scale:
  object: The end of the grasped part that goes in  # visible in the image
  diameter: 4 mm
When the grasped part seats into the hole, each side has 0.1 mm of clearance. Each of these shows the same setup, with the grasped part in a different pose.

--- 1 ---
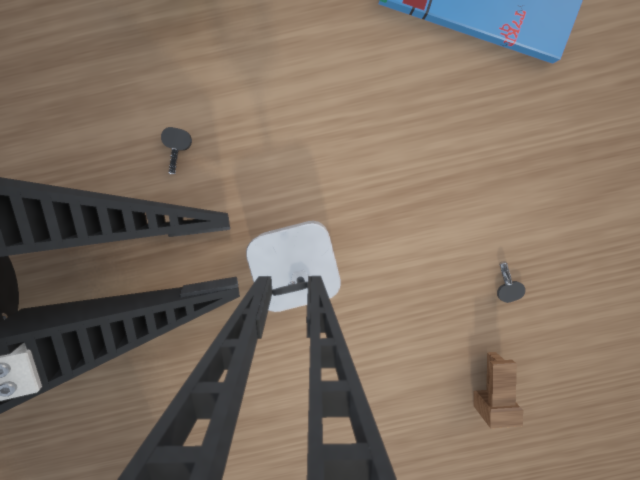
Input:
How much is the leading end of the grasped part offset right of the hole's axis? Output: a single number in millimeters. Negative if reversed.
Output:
-3.2
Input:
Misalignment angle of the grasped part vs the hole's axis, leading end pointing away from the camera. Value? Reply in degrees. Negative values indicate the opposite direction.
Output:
12
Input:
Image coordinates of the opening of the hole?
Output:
(300,280)
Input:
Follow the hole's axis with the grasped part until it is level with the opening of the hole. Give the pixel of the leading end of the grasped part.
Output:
(293,280)

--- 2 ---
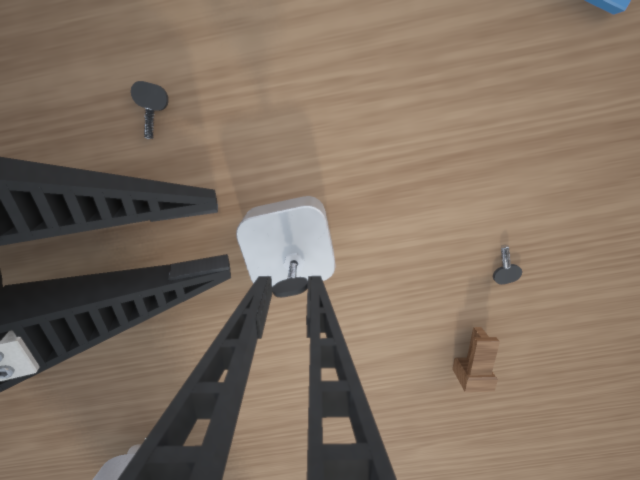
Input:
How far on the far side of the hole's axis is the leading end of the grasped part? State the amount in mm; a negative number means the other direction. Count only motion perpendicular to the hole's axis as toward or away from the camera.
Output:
0.0
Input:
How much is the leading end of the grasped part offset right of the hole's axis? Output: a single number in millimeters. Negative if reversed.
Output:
0.0
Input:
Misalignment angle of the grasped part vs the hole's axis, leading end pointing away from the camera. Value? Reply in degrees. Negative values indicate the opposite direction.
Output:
0
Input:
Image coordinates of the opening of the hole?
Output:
(293,264)
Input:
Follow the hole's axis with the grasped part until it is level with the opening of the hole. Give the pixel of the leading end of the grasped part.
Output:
(293,264)

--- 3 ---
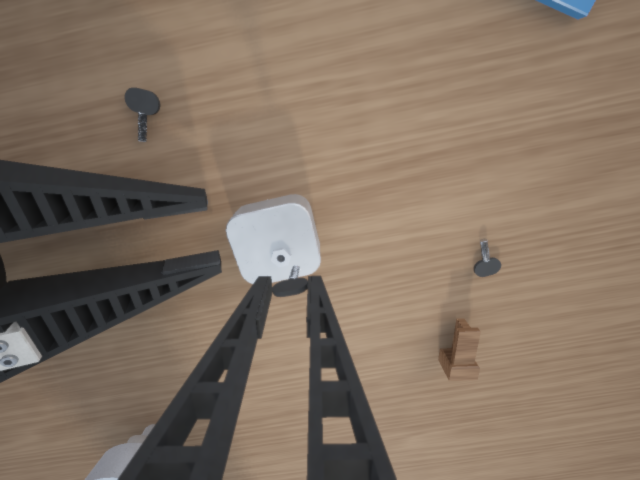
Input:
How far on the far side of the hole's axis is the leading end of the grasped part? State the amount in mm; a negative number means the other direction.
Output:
-1.9
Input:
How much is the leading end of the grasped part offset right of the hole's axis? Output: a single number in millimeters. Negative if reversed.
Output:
8.1
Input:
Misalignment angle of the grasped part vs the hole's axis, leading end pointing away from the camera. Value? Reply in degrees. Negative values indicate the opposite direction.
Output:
2
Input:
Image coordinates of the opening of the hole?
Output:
(280,258)
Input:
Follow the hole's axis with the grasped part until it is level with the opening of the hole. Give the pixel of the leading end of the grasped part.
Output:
(297,258)

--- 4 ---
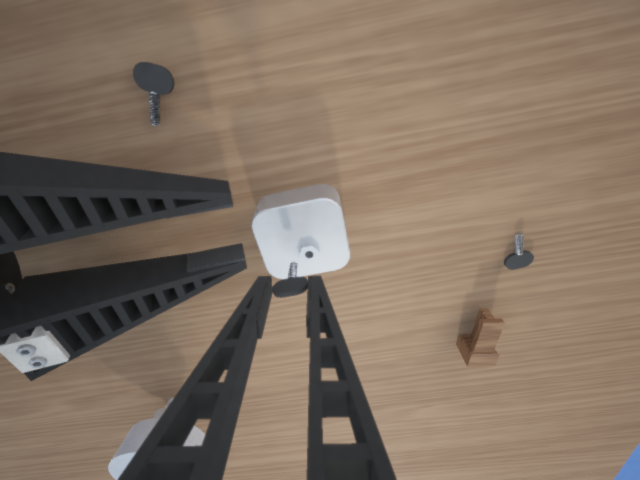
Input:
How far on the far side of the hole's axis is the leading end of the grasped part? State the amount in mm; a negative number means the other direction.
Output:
2.9
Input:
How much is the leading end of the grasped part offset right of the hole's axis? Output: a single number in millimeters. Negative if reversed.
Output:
-6.7
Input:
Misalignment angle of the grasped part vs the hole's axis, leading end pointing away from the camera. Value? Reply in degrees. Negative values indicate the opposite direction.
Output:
6
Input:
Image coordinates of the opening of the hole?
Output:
(309,254)
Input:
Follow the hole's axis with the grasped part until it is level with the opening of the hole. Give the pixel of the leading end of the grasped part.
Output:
(294,258)

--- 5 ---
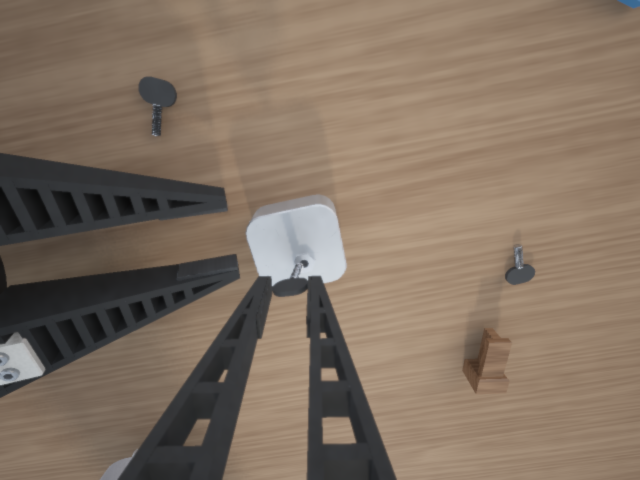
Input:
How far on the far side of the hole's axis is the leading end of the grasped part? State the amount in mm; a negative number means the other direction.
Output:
1.4
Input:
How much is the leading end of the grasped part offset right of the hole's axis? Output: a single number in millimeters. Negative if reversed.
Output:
-2.2
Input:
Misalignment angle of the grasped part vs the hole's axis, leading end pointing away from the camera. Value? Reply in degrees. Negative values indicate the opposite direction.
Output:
-2
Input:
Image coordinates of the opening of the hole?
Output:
(304,263)
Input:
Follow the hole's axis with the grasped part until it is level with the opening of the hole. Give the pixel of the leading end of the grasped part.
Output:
(299,266)

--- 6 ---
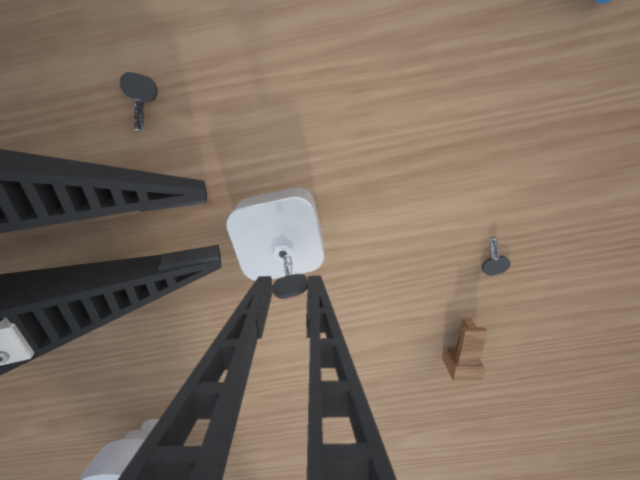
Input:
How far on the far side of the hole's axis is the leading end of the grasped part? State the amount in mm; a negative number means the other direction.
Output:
-2.3
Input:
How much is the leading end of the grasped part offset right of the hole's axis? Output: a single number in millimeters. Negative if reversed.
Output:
2.4
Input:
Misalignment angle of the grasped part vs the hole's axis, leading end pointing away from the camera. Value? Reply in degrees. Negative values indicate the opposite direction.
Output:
-11
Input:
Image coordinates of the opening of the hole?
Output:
(282,254)
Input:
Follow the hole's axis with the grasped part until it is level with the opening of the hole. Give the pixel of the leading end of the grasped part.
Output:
(288,251)

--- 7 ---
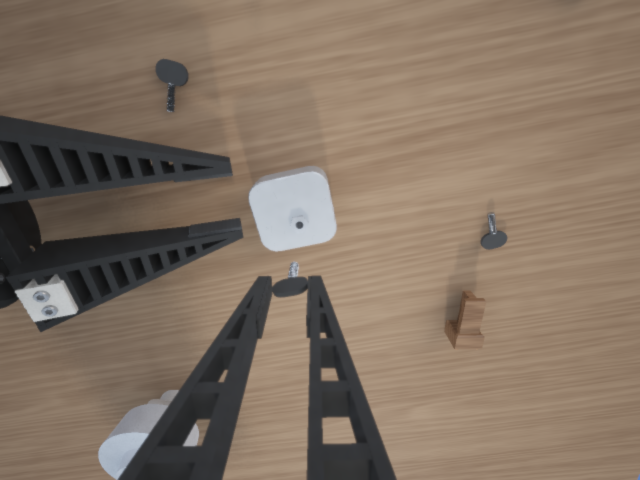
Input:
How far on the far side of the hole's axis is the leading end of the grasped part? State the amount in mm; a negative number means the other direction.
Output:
10.1
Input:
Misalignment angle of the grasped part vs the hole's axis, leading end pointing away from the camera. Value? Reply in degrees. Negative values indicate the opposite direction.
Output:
-2
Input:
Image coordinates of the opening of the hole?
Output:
(299,225)
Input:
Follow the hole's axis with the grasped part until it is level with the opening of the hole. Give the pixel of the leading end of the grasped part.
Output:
(298,242)

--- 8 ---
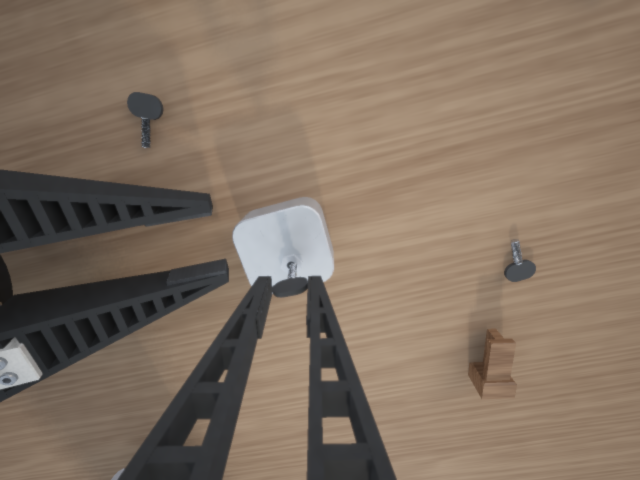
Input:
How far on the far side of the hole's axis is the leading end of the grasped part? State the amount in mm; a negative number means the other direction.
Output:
0.2
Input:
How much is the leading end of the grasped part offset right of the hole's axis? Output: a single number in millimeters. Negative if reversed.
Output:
1.2
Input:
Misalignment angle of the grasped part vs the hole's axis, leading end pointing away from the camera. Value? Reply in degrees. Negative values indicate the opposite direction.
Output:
-1
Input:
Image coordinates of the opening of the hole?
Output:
(291,265)
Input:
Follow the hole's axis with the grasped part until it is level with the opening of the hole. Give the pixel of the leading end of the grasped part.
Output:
(293,266)
